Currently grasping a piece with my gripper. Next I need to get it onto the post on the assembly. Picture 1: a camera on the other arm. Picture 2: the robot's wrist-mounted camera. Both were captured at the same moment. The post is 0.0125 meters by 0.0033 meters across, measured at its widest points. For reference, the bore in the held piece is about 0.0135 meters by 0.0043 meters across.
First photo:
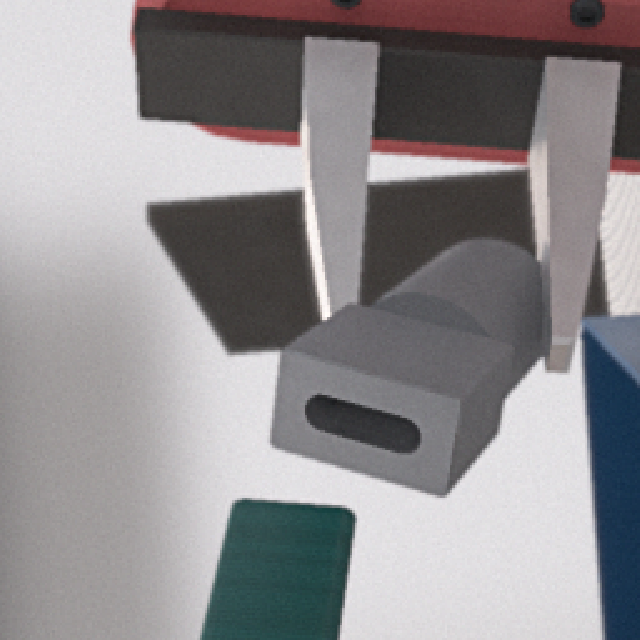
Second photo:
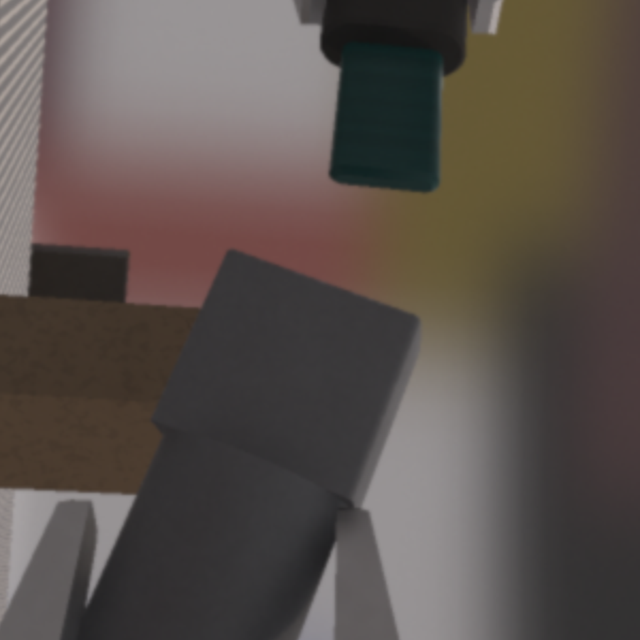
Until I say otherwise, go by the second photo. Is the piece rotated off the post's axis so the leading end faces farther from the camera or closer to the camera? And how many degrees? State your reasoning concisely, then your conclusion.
If it were straight, the piece would be seen about 52° from end-on
It's seen about 74° from end-on
Its back end leans 74 - 52 = 22° farther from the camera, so its leading end points closer to the camera
So: 22 degrees closer
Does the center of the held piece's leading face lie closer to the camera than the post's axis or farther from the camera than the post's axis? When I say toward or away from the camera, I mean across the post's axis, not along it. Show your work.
The second photo: leading end at [326, 299], post at [383, 183]
The first photo: leading end at [362, 424], post at [295, 507]
Let g be the gap along the axis, d the offset away from the second photo's camera, and s the offset to the right in the second photo
s ≈ -5.2 mm
In the second photo it looks 12.5 mm out along the axis: 0.73 g + 0.69 d + 0.02 s = 12.5
In the first photo it looks 10.0 mm out along the axis: 0.74 g - 0.67 d - 0.09 s = 10.0
Solving: g = 15.0 mm, d = 2.4 mm
So: farther
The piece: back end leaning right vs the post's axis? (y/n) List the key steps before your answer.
Leading end at [326, 299]
30 mm back along its center line: [211, 577]
If it were straight, that would be at [299, 567]
The difference has a component of 92.8 px left
At about 10.82 px/mm, that's 92.8 / 10.82 = 8.6 mm
Its back end leans asin(8.6 / 30) = 17° that way, so its leading end points right
So: no
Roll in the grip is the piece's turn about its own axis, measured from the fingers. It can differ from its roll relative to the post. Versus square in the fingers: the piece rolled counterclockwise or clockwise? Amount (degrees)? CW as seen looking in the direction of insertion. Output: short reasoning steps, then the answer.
Across its leading end, its midline runs from [234, 265] to [421, 333]
Square in the fingers, that would run from [233, 263] to [421, 335]
So it's rolled about 3° counterclockwise
So: 3 degrees counterclockwise
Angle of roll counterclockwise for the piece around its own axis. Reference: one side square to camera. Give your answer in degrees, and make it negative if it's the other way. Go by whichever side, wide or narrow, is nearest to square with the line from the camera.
10
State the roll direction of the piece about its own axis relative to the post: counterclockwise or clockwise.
counterclockwise
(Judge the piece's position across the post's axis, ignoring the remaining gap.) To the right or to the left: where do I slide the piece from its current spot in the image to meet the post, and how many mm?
To the right, 5.2 mm
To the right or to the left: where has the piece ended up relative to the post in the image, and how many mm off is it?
To the left, 5.2 mm
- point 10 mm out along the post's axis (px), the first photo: [308, 436]
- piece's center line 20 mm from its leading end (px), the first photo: [424, 367]
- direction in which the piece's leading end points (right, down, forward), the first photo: [-0.37, 0.28, -0.89]
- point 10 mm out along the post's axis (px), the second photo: [379, 252]
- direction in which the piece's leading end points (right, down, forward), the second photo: [0.38, -0.85, 0.36]
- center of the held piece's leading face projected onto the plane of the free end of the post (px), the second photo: [337, 193]
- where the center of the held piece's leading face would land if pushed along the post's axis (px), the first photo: [346, 528]
